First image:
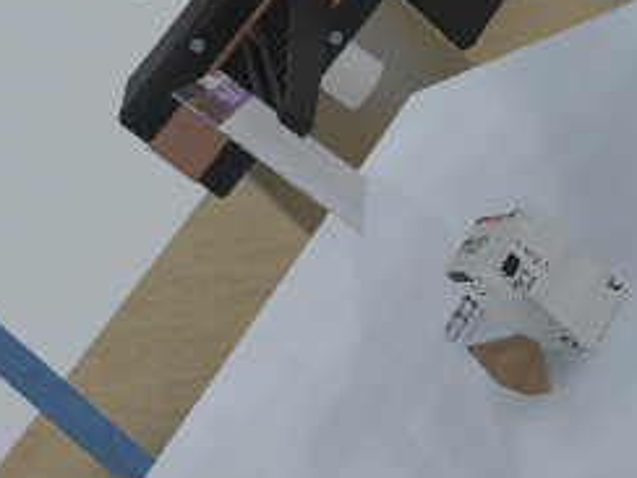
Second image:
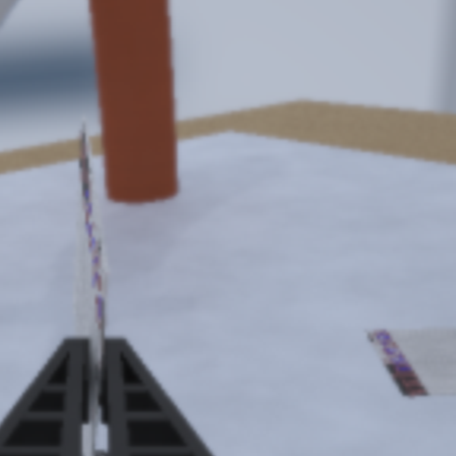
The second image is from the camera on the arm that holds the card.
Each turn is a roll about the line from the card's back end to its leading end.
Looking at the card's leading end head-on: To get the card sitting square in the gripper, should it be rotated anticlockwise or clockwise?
clockwise
